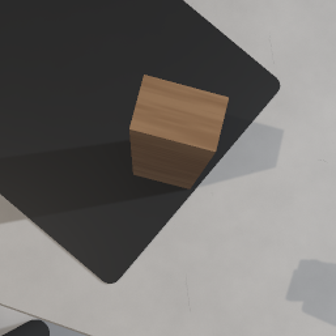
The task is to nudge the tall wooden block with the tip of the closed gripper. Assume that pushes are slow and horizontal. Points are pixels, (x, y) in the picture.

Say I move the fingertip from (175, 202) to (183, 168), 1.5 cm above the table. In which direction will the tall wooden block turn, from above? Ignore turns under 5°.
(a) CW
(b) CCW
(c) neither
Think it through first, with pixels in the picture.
In the picture, it goes mostly up.
The center of mass is at (171, 143). Projected to the push's height, it's at (167, 158).
The push's line passes right of the center of mass.
Pushing up, right of the center of mass, turns it counterclockwise.
Answer: b
